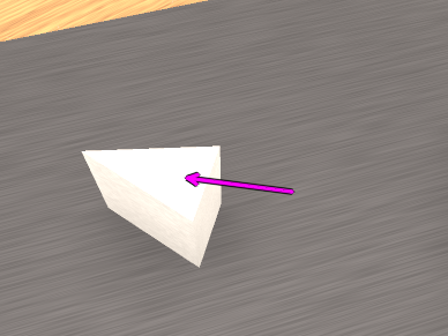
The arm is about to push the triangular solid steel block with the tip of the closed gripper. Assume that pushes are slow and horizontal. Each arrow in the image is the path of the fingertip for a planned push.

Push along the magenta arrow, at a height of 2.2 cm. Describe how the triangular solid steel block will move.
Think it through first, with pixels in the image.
The push goes from (291, 191) to (187, 178).
In the image, it goes mostly left.
The center of mass is at (170, 201).
The push's line passes above the center of mass.
Pushing left, above the center of mass, turns it counterclockwise.
Answer: It slides, and turns counterclockwise by about 45° (seen from above).
